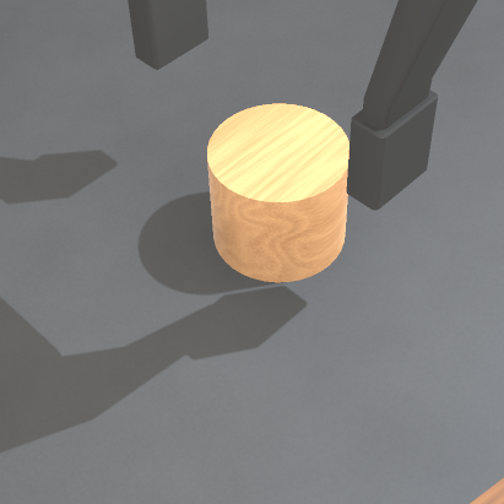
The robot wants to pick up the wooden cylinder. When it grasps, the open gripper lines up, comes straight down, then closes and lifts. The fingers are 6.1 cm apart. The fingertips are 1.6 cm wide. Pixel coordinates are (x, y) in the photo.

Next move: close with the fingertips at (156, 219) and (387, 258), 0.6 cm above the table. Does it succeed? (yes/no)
yes
